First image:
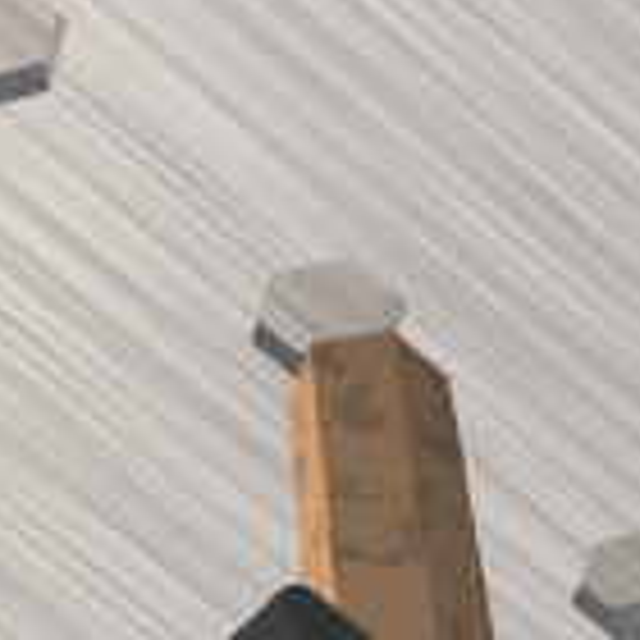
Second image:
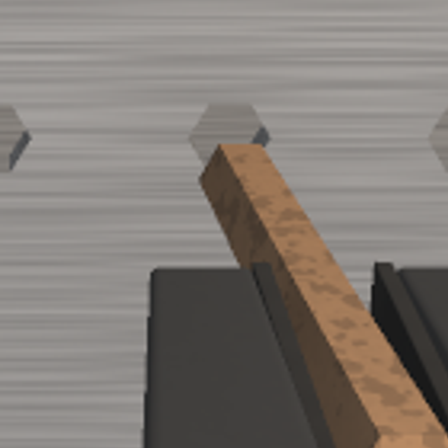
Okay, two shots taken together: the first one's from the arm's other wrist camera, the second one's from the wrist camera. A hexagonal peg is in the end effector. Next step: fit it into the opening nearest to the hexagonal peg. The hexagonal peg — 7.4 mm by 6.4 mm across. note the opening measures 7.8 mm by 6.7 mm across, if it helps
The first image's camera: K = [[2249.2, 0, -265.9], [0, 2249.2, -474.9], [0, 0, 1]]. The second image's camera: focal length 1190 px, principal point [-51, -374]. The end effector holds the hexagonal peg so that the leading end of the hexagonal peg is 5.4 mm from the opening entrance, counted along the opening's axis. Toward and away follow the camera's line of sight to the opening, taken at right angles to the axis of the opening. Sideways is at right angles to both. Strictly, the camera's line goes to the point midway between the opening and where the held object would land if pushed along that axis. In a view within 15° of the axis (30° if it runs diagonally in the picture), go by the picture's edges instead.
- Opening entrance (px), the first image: [328, 322]
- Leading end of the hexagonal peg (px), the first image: [367, 389]
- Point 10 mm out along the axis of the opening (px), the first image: [368, 466]
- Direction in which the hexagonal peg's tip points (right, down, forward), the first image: [0.16, -0.39, 0.91]
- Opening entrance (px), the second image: [229, 138]
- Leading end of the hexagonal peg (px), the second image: [240, 179]
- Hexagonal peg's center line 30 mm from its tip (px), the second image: [353, 384]
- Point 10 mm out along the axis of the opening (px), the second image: [256, 201]
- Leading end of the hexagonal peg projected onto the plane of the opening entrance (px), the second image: [226, 147]
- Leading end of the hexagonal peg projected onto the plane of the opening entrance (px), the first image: [345, 315]
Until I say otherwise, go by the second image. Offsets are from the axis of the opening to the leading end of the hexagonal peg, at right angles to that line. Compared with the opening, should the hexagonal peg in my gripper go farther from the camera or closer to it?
It should go closer to the camera.
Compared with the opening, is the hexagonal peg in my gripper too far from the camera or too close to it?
It's too far from the camera.
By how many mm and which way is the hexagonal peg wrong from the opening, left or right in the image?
0.6 mm left
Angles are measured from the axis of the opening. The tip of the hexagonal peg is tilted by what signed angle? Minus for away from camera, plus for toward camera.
-7.4°
